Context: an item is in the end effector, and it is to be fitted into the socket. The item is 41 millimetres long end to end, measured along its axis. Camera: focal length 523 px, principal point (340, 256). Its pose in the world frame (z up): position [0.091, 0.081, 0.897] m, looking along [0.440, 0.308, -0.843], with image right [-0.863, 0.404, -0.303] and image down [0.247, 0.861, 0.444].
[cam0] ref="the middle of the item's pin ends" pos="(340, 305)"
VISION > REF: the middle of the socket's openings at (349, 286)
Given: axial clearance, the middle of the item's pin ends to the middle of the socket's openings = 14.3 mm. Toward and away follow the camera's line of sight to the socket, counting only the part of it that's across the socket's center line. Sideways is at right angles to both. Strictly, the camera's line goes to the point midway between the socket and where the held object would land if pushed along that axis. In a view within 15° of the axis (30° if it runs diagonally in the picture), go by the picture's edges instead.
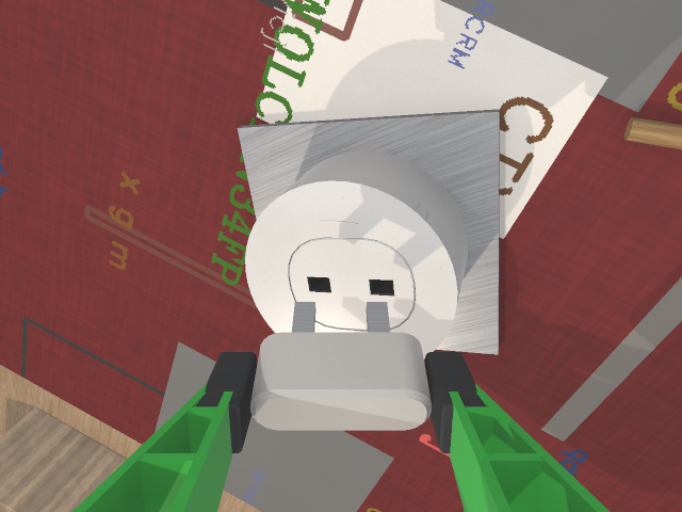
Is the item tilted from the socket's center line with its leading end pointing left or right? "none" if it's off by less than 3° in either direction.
Left

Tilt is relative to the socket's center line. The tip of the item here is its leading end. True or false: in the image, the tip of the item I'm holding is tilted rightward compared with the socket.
False

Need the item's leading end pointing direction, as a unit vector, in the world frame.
[0.21, -0.25, -0.94]

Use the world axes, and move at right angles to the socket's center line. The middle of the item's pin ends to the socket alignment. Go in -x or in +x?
+x

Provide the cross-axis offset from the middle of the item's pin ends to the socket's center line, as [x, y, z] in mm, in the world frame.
[1.9, 0.7, 0.0]

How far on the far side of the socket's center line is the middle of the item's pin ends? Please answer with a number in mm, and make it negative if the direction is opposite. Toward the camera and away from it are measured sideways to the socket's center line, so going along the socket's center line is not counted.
-2

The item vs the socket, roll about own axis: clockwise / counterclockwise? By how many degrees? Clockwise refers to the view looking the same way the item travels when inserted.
Clockwise, 9°

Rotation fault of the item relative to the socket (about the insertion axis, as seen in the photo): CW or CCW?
CW

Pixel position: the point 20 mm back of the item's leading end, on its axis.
(340, 352)

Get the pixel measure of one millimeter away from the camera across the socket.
2.5

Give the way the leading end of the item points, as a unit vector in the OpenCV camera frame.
[0.00, -0.58, 0.81]

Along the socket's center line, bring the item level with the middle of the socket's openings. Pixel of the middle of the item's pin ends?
(353, 283)
